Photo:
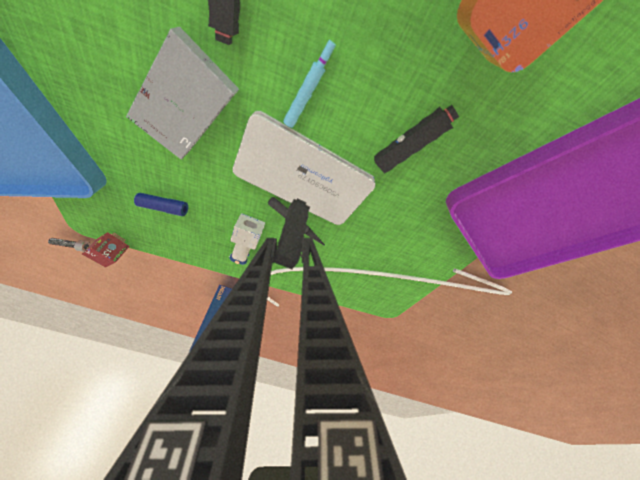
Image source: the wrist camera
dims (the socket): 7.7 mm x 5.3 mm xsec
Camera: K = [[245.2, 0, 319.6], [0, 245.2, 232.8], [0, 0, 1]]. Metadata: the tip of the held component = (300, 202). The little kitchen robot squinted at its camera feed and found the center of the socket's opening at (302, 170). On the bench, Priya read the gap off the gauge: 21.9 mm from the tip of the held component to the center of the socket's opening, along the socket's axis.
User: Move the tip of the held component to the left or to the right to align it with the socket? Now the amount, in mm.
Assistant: Left, 4.7 mm
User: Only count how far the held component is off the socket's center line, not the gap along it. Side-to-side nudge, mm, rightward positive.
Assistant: -4.7 mm
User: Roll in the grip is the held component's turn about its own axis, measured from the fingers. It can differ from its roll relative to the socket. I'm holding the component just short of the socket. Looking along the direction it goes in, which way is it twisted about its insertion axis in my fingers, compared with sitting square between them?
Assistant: Clockwise
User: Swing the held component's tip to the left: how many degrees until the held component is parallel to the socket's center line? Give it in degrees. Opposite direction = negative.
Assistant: -0.1
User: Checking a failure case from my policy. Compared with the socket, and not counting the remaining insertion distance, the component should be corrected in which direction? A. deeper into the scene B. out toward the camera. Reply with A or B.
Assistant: B
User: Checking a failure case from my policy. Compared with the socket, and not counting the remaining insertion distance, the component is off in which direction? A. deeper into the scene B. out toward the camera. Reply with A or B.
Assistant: A
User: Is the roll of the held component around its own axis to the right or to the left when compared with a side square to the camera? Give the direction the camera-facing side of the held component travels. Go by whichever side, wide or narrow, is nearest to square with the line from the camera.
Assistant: Right
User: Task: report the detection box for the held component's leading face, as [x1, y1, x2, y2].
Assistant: [294, 197, 306, 207]
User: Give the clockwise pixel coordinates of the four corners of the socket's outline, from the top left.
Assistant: (299, 165), (308, 170), (305, 175), (296, 170)
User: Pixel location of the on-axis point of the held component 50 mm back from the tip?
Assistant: (286, 257)
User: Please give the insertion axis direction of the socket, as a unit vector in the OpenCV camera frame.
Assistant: [0.10, -0.71, 0.70]
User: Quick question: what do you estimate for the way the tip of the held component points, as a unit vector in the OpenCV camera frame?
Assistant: [0.10, -0.71, 0.70]
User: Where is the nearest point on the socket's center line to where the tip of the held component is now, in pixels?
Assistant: (297, 187)
